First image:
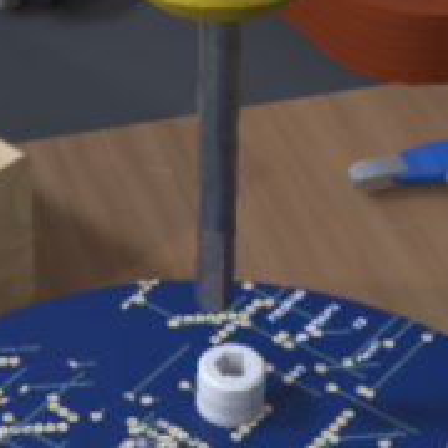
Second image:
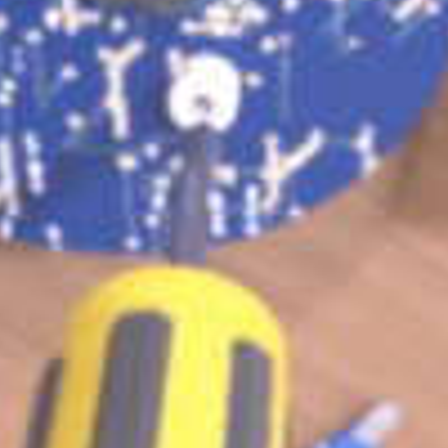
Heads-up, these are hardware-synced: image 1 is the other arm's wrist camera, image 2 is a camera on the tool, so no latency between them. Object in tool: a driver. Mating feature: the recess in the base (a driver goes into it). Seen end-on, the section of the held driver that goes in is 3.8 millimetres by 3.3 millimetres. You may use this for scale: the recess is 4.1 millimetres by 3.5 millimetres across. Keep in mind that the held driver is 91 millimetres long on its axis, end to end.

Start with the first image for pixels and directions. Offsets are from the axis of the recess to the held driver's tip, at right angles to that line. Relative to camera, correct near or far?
Far
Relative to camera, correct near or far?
Far
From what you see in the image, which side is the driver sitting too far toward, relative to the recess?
The left
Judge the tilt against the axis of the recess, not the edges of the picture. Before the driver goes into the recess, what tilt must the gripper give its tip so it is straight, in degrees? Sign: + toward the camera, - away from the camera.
-3.4°
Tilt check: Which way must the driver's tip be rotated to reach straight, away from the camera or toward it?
The tip must be rotated 3.4° away from the camera.
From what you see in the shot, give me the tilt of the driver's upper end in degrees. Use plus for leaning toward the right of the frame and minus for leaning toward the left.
-2.0°
